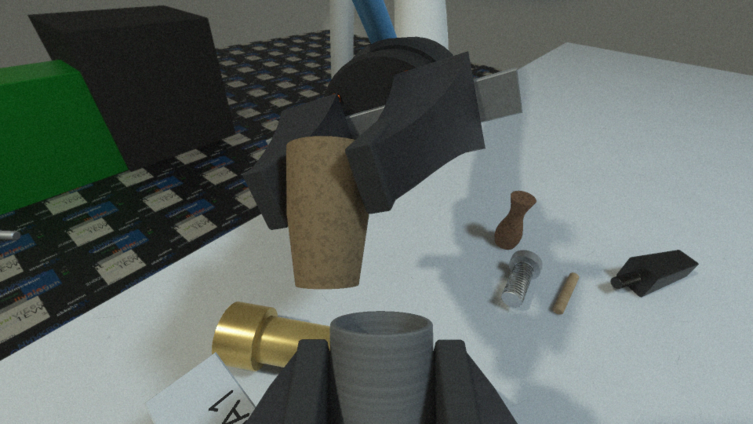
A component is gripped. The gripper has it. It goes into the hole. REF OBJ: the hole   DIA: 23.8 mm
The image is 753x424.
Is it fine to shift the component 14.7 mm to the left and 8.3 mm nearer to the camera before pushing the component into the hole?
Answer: No. That move goes the wrong way. Shift the component 14.7 mm to the right and 8.3 mm nearer to the camera. Then slide it straight in.
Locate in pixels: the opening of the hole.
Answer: x=381, y=321
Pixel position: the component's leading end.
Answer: x=327, y=284
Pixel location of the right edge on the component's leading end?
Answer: x=358, y=284
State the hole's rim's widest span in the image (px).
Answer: 92 px
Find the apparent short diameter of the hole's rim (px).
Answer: 22 px
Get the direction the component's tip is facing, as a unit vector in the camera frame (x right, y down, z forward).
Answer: [0.00, 1.00, -0.09]
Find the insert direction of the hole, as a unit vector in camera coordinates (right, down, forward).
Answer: [0.00, 1.00, -0.09]
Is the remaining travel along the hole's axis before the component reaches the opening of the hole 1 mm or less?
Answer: no
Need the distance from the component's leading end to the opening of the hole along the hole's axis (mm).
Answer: 8.4 mm
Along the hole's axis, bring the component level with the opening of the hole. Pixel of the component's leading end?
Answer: x=327, y=315
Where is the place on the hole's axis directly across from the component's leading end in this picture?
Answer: x=381, y=288
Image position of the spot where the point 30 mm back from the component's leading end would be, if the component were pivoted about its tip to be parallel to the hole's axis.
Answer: x=329, y=180
